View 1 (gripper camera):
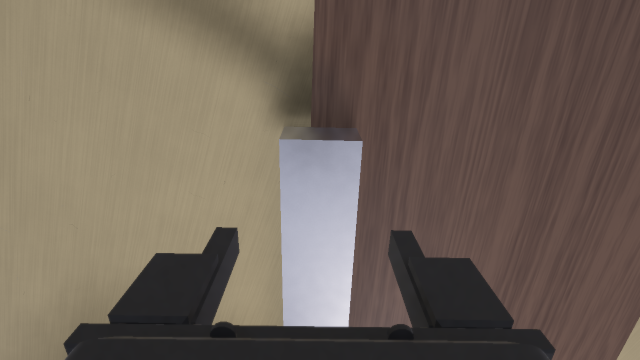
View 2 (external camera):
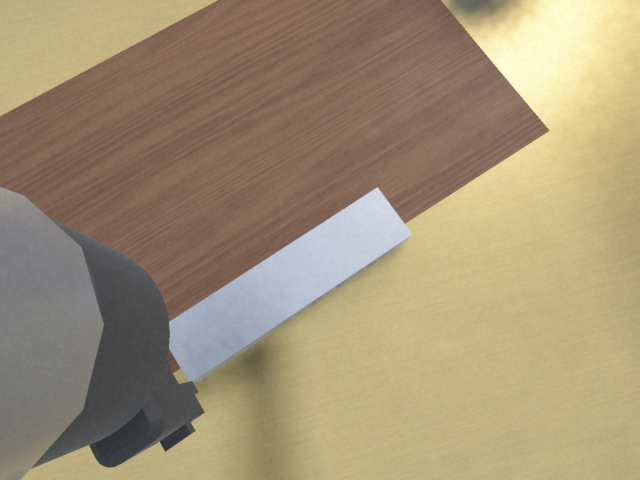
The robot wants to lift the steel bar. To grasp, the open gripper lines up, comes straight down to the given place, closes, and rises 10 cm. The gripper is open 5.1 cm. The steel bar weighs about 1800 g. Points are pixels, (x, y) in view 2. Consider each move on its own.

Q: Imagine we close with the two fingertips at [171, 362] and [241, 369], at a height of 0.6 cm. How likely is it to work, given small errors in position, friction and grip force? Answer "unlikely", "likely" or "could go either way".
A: unlikely

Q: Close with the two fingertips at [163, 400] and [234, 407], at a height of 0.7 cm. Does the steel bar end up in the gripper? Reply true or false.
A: false
